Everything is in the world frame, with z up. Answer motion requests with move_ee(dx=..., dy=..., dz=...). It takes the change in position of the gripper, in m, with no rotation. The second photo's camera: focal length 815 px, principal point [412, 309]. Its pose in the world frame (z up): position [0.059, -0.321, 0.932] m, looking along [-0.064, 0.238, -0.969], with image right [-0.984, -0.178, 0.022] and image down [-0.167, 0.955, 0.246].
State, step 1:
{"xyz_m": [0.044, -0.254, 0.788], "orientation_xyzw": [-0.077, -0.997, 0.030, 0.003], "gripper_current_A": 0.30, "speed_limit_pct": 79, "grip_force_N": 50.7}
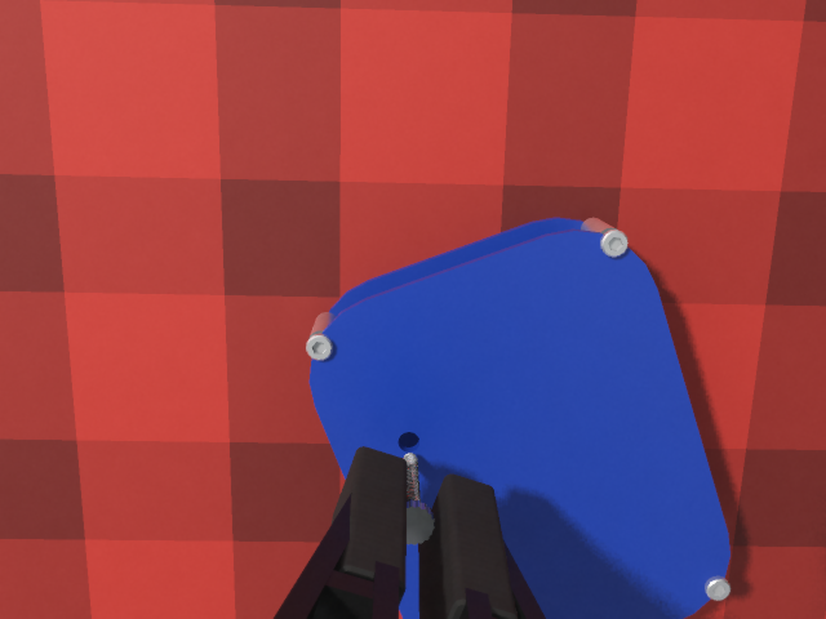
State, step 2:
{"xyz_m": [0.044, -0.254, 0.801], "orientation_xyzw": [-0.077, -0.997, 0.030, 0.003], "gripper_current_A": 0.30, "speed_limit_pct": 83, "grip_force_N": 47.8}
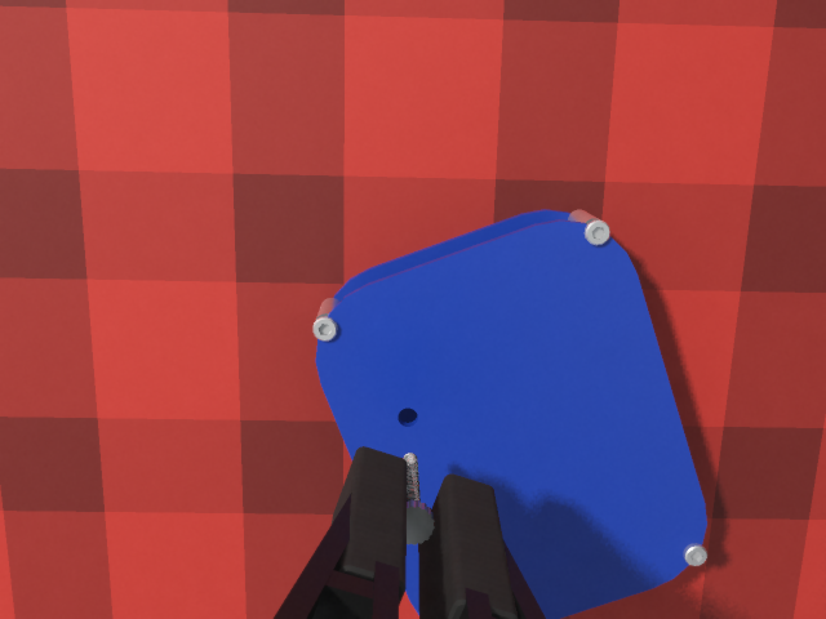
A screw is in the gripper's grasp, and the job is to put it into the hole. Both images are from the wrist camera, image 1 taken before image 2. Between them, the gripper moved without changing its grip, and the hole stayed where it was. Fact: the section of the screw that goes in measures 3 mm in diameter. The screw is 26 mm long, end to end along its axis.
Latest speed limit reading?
83%
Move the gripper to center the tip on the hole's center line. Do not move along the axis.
move_ee(dx=0.001, dy=-0.003, dz=0.000)
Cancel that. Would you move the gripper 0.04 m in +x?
move_ee(dx=0.040, dy=0.000, dz=0.000)
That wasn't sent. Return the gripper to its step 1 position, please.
move_ee(dx=0.000, dy=0.000, dz=-0.013)
